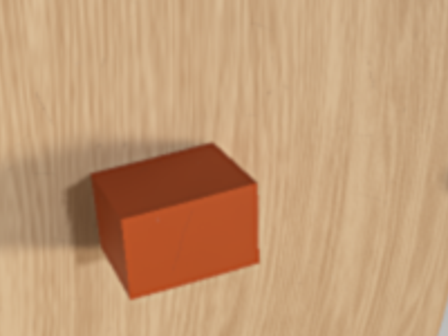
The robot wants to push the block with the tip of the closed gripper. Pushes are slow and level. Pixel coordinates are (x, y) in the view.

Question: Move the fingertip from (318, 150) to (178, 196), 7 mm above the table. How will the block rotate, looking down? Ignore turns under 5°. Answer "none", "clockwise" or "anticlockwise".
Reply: none
